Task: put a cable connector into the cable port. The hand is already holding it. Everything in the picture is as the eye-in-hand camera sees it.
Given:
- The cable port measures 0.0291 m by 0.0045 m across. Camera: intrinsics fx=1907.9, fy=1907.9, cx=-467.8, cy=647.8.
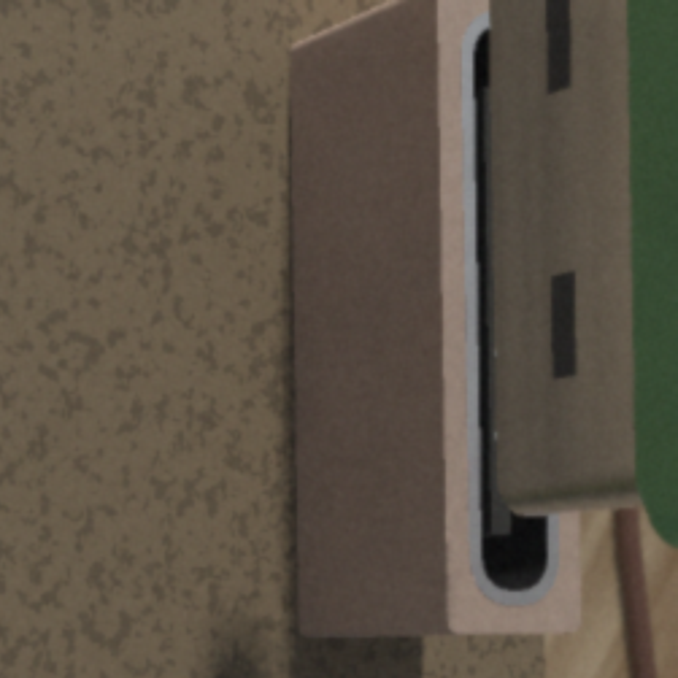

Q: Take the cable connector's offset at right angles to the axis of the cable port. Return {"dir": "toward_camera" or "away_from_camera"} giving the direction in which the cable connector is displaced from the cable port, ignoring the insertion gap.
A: {"dir": "toward_camera"}
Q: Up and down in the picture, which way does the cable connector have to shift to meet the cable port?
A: Down
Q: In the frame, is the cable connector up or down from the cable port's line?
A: It's up from the line in the frame.
